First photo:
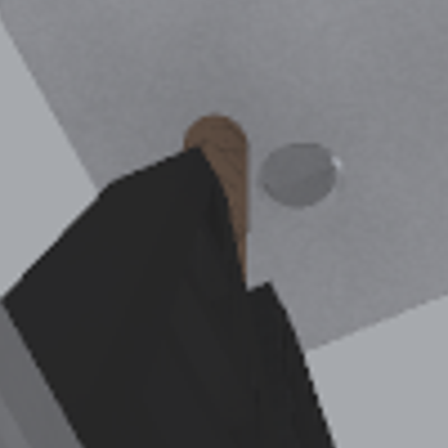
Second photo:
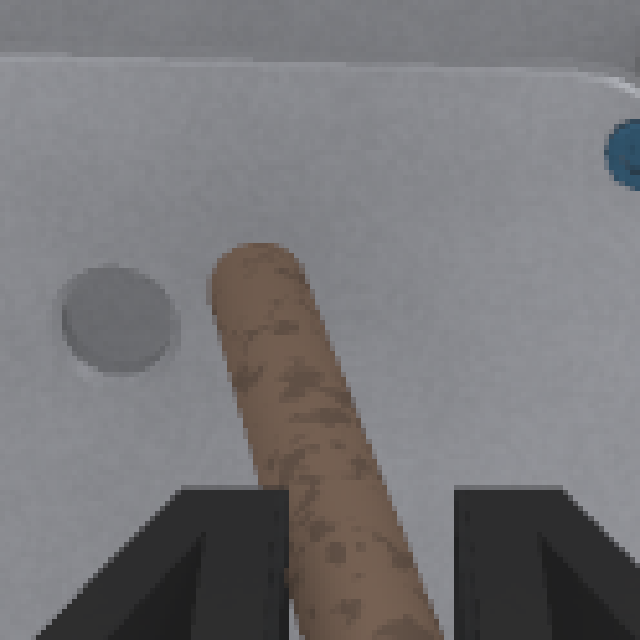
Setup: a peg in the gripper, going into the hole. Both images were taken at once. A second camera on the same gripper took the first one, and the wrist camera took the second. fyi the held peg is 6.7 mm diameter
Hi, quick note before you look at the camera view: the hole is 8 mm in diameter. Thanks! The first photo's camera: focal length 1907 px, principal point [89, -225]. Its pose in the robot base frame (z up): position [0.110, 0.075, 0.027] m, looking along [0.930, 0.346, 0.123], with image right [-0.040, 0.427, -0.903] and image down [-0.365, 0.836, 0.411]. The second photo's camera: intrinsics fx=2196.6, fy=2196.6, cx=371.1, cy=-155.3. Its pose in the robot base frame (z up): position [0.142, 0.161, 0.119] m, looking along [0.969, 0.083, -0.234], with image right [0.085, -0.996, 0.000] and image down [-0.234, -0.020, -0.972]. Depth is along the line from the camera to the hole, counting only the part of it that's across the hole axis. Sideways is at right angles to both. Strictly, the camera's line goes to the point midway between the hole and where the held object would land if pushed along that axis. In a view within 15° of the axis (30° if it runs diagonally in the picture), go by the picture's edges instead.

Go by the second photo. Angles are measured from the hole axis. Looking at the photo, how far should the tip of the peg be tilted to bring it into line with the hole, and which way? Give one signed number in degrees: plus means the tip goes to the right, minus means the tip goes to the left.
14°
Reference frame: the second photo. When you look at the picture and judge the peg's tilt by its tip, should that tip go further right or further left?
The tip should go further right.
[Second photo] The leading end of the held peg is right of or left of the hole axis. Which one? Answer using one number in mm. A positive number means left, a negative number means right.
-8.1
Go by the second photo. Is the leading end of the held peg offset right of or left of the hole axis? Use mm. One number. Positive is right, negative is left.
8.1
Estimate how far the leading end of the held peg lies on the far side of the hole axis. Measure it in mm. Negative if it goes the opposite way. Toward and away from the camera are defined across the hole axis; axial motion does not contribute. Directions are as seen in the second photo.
-9.0
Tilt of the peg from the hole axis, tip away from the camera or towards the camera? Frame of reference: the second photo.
Away
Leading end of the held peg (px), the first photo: [215, 146]
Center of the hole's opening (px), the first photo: [300, 180]
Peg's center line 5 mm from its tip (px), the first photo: [214, 162]
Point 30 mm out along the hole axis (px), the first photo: [346, 364]
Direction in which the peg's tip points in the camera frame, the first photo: [0.08, -0.13, 0.99]
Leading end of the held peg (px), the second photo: [256, 287]
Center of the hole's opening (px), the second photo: [114, 328]
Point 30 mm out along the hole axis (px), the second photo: [10, 563]
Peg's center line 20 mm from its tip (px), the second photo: [303, 429]
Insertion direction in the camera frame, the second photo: [0.09, -0.23, 0.97]
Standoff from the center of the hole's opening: 4.4 mm
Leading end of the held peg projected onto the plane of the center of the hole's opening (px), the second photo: [265, 260]
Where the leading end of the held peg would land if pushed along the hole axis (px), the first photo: [211, 122]
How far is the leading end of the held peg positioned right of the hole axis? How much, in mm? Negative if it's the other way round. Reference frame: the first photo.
-7.9
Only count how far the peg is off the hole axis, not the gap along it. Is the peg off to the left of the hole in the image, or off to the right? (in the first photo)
It's off to the left.
